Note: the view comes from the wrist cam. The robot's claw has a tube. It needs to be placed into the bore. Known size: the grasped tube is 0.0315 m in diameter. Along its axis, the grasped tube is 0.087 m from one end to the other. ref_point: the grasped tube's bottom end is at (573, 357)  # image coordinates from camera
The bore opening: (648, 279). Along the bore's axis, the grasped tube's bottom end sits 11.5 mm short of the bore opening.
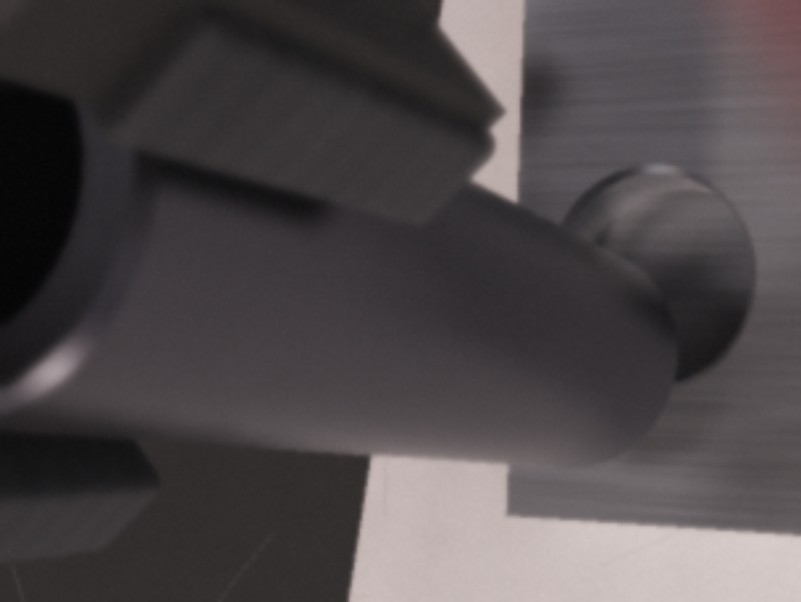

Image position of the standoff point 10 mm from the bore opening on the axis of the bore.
(617, 269)

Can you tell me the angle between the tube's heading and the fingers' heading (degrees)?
4.6°

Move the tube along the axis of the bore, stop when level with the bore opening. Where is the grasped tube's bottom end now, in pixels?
(610, 362)

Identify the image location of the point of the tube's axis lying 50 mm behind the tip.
(333, 290)

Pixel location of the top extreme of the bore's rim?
(670, 173)

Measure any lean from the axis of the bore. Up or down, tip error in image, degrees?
Down 3.9°

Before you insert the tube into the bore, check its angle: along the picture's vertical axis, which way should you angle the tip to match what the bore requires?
Up

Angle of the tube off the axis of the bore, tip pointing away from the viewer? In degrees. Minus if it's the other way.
0.7

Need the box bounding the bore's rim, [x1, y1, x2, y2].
[552, 172, 748, 385]

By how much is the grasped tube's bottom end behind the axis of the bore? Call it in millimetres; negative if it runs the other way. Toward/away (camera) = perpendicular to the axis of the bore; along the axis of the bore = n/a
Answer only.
3

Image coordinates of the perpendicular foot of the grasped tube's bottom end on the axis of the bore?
(613, 267)
